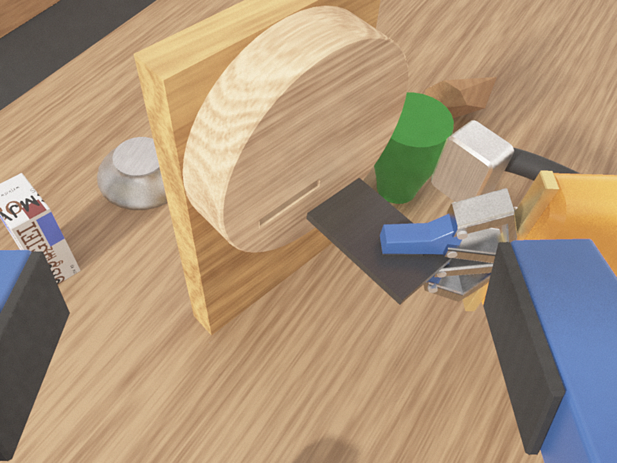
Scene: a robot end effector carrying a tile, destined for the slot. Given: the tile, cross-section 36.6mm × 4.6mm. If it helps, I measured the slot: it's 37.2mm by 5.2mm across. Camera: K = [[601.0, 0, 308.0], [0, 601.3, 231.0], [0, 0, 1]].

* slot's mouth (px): (290, 202)
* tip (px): (333, 197)
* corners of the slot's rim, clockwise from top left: (260, 220), (319, 179), (318, 186), (260, 226)
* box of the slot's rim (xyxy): [260, 179, 319, 226]
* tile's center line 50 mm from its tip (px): (407, 262)
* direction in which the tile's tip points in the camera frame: [-0.68, -0.63, 0.37]
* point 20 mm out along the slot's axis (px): (319, 228)
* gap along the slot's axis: 6 mm
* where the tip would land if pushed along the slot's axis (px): (324, 189)
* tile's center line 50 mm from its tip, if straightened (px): (407, 261)
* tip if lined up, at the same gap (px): (299, 210)

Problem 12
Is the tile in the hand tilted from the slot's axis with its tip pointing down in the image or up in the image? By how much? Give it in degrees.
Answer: up, 1°

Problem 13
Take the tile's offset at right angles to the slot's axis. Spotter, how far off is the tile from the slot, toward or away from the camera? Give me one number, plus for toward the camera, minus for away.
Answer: -20 mm

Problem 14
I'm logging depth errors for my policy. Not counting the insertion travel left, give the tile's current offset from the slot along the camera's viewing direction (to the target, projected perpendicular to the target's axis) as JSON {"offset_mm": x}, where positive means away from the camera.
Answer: {"offset_mm": 20}
